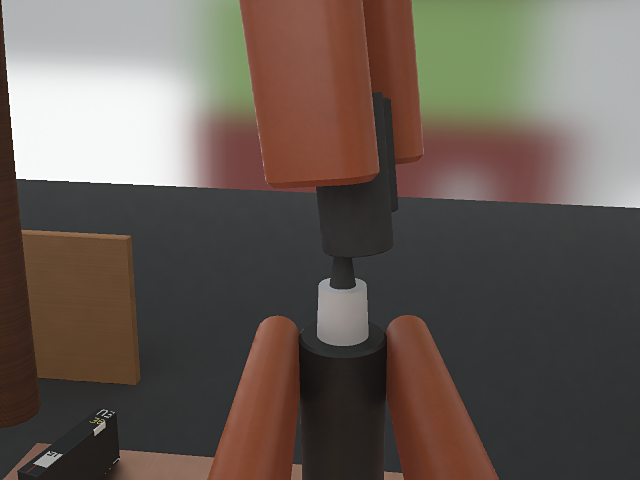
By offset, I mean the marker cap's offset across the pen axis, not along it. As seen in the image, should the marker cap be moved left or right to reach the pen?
Left

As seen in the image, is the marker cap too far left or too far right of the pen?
Too far right

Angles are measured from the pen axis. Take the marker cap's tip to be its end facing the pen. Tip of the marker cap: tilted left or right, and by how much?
Right by 5°

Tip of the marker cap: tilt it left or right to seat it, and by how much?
Left by 5°

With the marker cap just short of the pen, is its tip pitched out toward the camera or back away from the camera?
Out toward the camera
